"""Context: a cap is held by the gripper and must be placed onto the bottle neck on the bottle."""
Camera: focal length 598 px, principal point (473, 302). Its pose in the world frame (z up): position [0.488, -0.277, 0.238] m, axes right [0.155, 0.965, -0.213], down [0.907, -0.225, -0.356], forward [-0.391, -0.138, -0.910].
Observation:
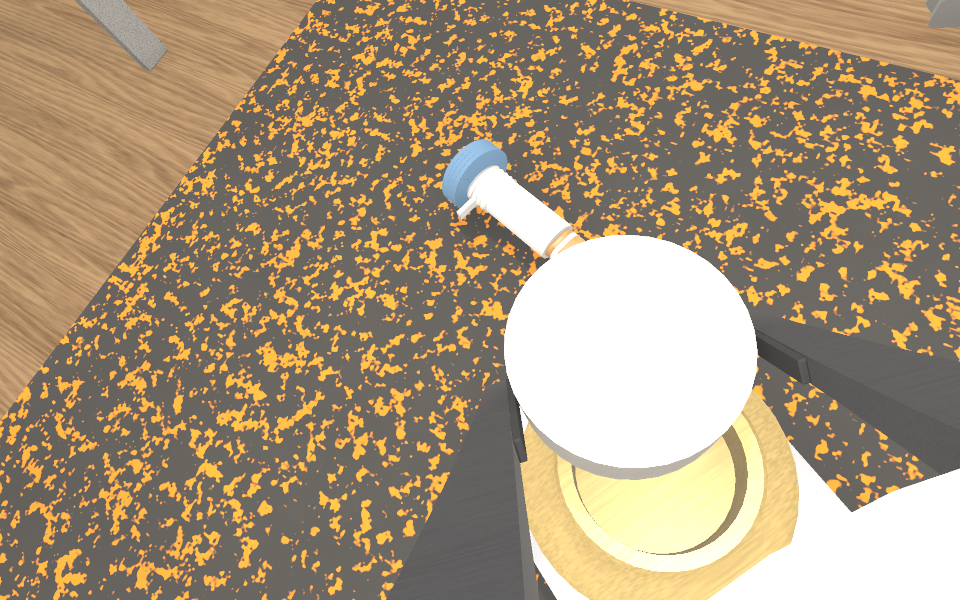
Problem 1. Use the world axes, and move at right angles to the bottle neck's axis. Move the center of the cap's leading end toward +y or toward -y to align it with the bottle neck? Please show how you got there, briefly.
Move to the right ≈ 6.0 mm, along [0.16, 0.99, 0.00]
Move toward the bottom of the picture ≈ 23.5 mm, along [0.99, -0.16, 0.00]
y: 6.0 × 0.99 + 23.5 × -0.16 = 2.2 mm
Final answer: +y

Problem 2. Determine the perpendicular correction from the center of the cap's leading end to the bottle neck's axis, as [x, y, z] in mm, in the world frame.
[24.2, 2.2, 0.0]

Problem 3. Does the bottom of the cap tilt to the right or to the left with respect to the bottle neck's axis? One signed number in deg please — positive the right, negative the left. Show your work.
Bottom at (622, 368)
20 mm back along its center line: (625, 342)
If it were straight, that would be at (623, 345)
The difference has a component of 2.2 px to the right
At about 4.61 px/mm, that's 2.2 / 4.61 = 0.5 mm
Its tail end leans asin(0.5 / 20) = 1° that way, so its bottom points to the left
Final answer: -1

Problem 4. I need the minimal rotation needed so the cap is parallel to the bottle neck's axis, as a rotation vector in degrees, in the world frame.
[2, 2, 0]

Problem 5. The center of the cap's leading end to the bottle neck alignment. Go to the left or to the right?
right

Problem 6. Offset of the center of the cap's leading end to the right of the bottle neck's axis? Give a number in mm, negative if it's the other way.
-6.0

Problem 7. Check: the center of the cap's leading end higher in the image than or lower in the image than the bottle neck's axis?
higher

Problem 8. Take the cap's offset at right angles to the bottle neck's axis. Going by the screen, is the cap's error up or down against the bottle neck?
The error is up on the screen.

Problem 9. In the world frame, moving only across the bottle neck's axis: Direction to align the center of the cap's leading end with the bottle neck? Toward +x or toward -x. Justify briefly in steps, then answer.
Move to the right ≈ 6.0 mm, along [0.16, 0.99, 0.00]
Move toward the bottom of the picture ≈ 23.5 mm, along [0.99, -0.16, 0.00]
x: 6.0 × 0.16 + 23.5 × 0.99 = 24.2 mm
Final answer: +x

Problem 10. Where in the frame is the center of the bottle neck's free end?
(656, 463)

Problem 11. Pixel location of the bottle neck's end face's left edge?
(557, 466)

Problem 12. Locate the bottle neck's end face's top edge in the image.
(646, 368)

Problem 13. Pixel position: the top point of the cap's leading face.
(612, 272)

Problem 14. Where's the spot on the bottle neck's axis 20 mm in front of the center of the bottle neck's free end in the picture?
(663, 453)

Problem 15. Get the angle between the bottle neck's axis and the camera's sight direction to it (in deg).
7 degrees

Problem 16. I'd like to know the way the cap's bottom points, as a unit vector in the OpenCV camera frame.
[0.19, 0.39, 0.90]

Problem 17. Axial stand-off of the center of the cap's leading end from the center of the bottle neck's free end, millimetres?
Can't tell exactly from nearly end-on: probably 0 to 11 mm. A look from the side would help.

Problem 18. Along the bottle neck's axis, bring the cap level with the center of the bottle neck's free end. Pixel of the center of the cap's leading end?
(622, 369)

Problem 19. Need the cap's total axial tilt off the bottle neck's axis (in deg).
2 degrees
